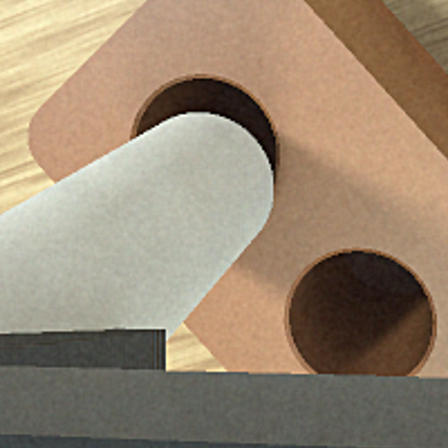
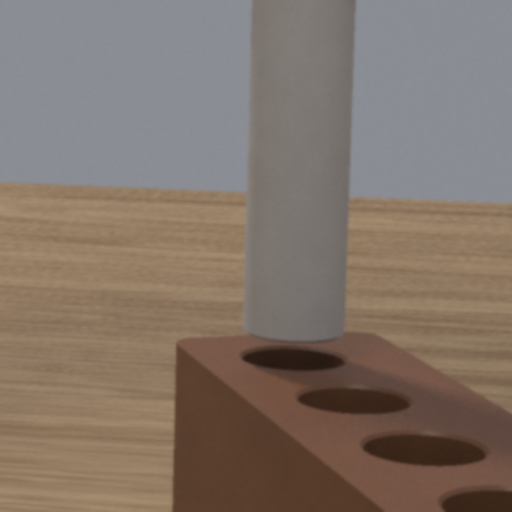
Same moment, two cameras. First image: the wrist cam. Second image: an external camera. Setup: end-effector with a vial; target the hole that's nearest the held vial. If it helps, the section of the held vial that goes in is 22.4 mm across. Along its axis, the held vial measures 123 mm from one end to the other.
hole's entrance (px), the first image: (204, 151)
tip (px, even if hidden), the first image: (203, 184)
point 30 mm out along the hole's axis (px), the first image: (148, 192)
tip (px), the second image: (293, 333)
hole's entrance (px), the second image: (293, 357)
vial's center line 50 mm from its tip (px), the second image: (300, 108)
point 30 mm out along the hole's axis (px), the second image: (297, 225)
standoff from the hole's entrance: 6.4 mm
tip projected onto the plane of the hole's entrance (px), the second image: (292, 361)
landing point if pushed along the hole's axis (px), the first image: (213, 176)

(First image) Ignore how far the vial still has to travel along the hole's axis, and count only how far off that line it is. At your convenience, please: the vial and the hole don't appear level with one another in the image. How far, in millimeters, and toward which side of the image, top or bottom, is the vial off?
Toward the bottom, 3.9 mm

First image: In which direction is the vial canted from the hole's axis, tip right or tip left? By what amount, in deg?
0°
